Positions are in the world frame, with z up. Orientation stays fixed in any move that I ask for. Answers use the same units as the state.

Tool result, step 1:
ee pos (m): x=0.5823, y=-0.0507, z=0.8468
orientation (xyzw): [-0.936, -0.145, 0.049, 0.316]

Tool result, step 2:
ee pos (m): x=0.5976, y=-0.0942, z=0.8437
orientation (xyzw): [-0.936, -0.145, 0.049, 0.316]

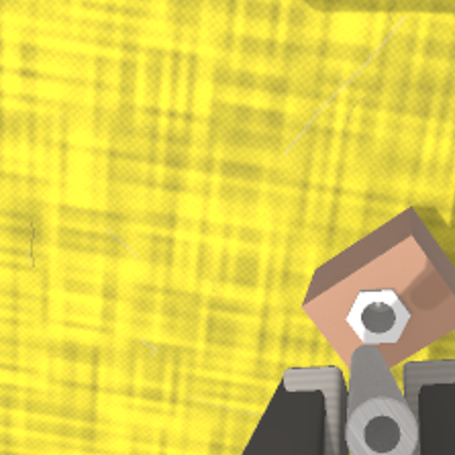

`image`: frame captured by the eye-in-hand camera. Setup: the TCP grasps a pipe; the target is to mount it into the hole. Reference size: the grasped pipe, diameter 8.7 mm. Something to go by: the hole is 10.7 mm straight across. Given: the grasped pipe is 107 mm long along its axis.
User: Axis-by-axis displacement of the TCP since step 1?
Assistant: x=0.0153, y=-0.0435, z=-0.0031
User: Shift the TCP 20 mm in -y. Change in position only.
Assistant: x=0.0000, y=-0.0200, z=0.0000
